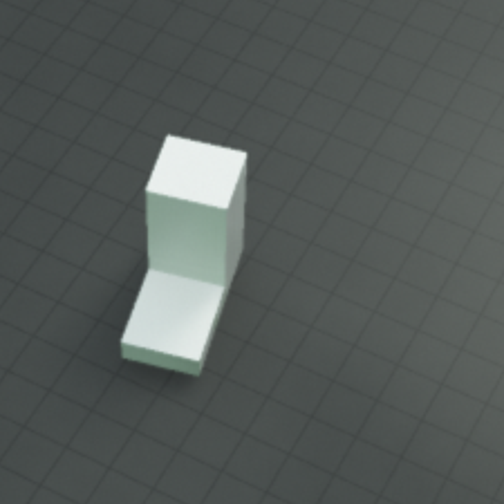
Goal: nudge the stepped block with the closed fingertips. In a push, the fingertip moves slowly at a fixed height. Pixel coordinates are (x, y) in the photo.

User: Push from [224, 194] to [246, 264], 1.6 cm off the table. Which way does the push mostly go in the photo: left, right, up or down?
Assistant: down

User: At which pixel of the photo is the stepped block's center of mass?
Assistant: [192, 240]

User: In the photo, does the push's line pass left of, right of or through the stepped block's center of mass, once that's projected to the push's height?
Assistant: Right of it

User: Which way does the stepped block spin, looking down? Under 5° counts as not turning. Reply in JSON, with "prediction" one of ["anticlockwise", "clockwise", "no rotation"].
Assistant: {"prediction": "clockwise"}
